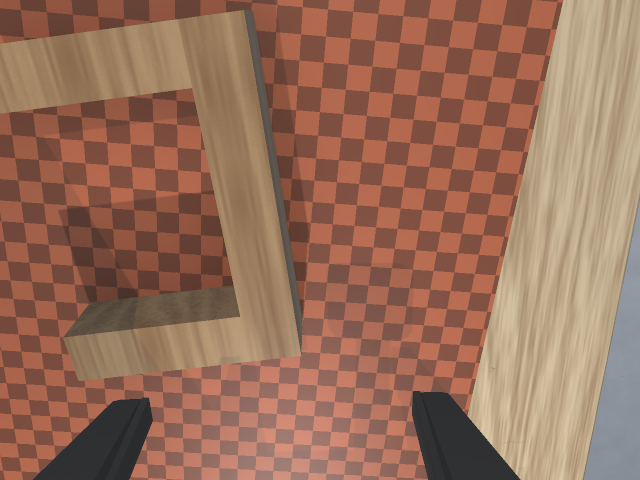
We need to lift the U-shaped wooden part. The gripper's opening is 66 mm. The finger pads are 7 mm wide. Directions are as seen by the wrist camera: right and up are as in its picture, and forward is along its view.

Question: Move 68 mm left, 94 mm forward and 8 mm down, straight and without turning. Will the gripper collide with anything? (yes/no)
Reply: no

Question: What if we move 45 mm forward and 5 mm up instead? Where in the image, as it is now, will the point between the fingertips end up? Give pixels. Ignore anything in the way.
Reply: (291, 348)

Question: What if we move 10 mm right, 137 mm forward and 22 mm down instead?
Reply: (320, 365)

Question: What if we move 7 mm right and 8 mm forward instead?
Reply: (310, 396)
